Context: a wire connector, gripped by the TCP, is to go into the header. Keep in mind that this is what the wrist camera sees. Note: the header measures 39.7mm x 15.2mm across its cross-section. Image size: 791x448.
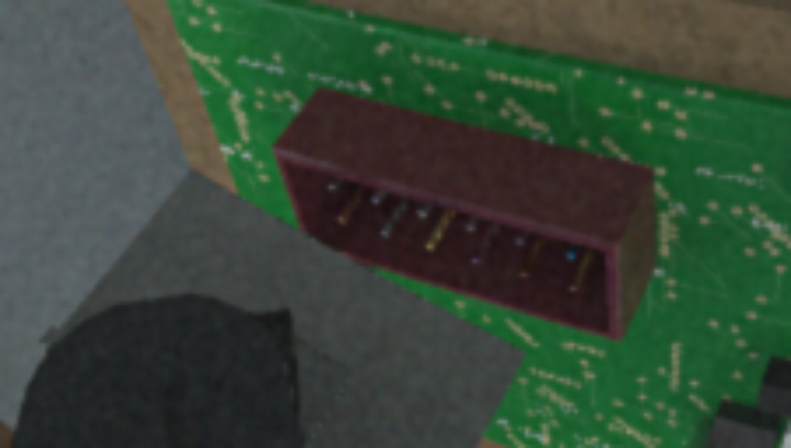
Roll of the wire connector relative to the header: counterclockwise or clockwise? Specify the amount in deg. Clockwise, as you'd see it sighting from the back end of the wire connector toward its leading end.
clockwise, 23°
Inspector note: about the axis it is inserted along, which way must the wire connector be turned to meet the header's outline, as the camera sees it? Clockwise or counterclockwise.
counterclockwise
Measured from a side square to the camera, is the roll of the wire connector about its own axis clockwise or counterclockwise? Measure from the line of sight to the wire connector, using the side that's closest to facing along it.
counterclockwise
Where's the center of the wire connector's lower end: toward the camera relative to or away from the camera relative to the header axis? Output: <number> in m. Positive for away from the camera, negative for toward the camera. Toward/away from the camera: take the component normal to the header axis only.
-0.003
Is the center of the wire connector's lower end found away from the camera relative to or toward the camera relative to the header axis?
toward
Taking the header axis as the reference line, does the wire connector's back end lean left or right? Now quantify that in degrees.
right, 1°
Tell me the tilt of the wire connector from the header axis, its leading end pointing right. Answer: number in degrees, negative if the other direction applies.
-1
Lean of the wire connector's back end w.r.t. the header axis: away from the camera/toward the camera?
toward
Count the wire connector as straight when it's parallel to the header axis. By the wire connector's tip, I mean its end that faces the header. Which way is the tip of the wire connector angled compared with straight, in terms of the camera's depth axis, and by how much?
Away from the camera, 2°
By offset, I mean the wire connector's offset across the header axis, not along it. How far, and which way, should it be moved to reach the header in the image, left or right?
6 mm right
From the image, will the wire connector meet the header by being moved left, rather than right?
No
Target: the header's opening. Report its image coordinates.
[442, 247]
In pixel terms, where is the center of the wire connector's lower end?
[344, 291]
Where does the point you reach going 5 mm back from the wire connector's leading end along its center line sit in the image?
[320, 327]
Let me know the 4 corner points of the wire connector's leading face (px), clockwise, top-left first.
[192, 167], [527, 351], [487, 404], [183, 234]
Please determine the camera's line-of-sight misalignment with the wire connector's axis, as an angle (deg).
62°
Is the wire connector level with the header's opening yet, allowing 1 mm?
no
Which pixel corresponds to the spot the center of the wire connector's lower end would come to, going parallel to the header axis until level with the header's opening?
[401, 206]
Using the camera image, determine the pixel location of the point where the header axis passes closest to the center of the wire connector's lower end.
[388, 334]
